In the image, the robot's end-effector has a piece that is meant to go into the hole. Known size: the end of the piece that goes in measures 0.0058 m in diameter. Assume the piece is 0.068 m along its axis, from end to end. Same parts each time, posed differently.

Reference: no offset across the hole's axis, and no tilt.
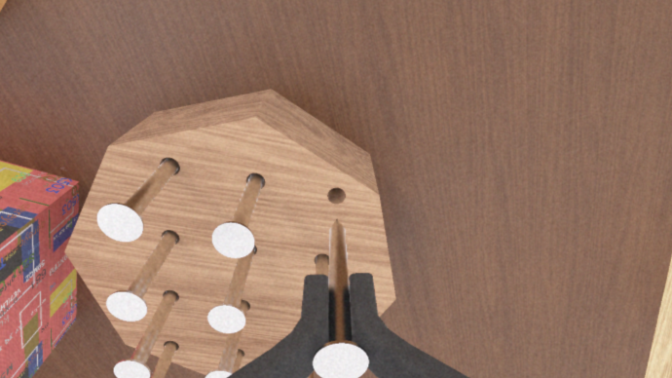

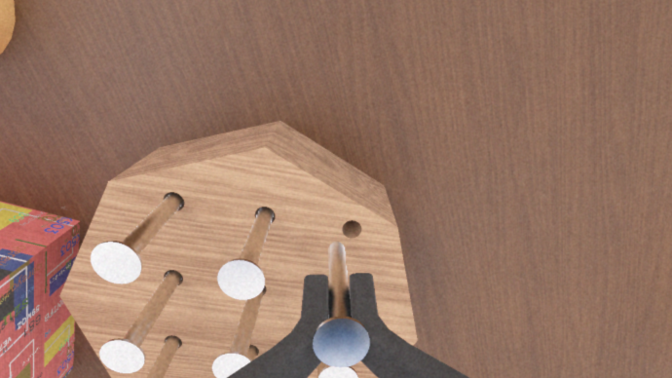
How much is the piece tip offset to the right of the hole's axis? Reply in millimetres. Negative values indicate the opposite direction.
-6.2
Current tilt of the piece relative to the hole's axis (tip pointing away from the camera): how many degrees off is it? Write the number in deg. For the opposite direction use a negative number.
7
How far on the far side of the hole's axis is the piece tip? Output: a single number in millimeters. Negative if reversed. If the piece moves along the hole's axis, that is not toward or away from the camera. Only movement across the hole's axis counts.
3.3
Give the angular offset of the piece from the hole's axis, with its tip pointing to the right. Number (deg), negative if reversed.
-1
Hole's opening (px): (351, 229)
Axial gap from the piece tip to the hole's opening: 2.9 mm

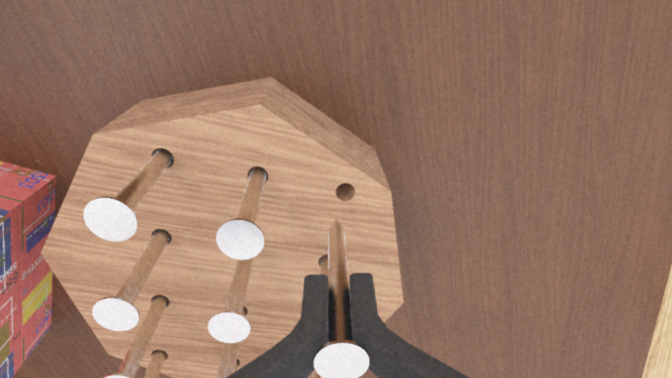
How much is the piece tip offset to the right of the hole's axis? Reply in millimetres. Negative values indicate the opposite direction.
-4.9
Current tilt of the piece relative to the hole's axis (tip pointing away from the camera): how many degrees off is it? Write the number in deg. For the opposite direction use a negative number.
0
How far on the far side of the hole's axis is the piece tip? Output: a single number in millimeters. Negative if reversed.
6.4
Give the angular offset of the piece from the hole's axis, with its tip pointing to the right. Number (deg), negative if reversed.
2
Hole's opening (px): (345, 192)
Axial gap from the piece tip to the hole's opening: 9.1 mm

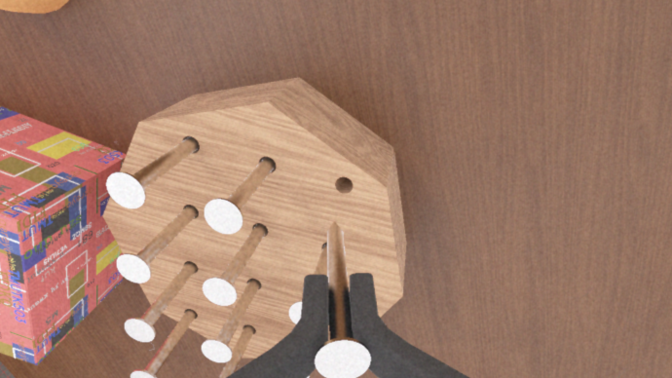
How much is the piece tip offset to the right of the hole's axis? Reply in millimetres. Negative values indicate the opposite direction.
1.6
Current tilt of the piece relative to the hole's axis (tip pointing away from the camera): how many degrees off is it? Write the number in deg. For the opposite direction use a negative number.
6
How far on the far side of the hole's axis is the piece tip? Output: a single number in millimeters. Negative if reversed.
4.0
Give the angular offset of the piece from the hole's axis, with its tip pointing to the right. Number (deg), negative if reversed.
-11
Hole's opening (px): (344, 185)
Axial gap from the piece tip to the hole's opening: 23.4 mm

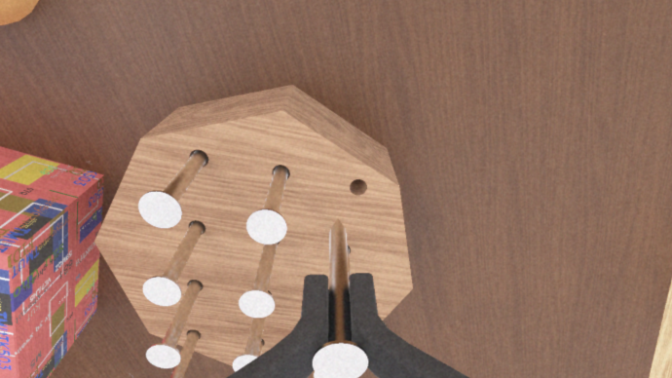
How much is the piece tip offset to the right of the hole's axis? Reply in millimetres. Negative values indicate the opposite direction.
-9.1
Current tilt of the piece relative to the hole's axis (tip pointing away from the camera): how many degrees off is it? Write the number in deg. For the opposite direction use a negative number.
0
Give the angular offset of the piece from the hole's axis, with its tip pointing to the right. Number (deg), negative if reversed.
0
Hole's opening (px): (358, 187)
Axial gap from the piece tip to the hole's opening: 27.1 mm

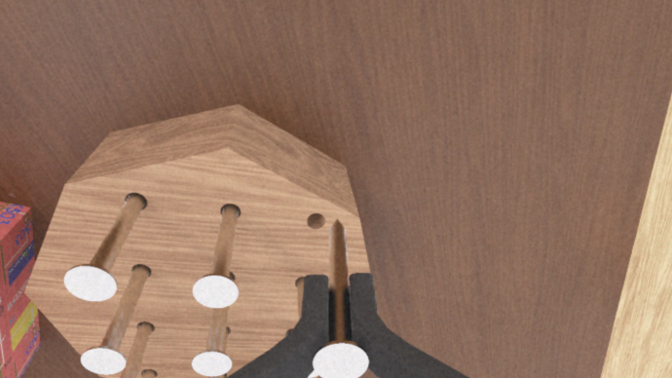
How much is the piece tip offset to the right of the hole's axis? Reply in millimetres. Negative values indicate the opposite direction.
8.1
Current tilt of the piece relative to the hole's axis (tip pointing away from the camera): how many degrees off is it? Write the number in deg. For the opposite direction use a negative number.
5
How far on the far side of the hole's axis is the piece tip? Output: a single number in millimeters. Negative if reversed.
-6.3
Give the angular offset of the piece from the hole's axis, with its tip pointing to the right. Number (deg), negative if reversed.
5
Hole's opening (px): (316, 221)
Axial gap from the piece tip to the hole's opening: 10.8 mm

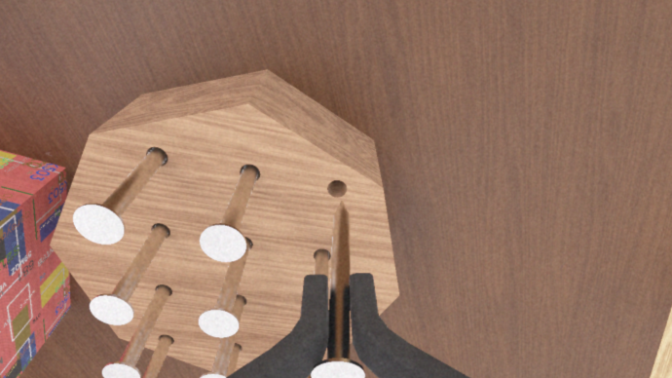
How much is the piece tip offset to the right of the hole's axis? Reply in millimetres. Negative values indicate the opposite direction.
1.7
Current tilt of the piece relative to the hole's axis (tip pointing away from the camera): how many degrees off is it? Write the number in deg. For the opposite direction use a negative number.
-7
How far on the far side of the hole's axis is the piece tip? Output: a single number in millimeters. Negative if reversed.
-0.7
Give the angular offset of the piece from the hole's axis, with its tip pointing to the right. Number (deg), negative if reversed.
1
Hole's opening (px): (337, 188)
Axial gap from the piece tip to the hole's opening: 11.0 mm

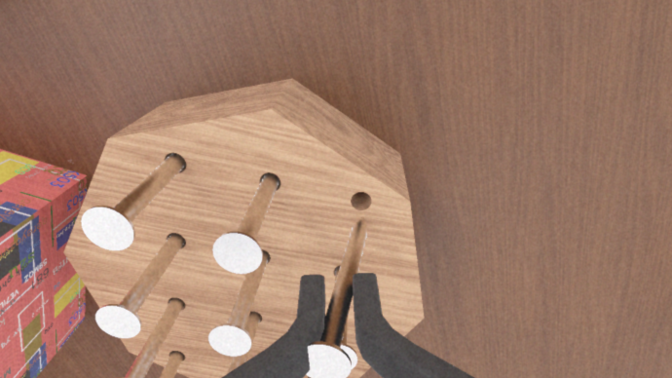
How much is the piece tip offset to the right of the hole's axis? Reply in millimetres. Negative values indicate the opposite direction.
0.7
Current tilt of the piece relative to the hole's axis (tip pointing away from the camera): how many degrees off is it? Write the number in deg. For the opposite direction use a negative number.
-1
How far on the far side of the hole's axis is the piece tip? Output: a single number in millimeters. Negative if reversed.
6.7
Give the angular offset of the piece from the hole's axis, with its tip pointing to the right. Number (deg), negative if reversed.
8
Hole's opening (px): (361, 201)
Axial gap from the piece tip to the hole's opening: 0.2 mm
